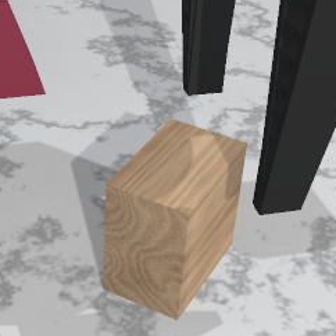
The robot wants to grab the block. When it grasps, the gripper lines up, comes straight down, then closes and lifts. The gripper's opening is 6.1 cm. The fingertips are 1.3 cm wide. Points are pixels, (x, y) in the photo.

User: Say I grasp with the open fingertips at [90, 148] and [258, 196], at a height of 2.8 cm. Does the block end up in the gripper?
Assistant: Yes
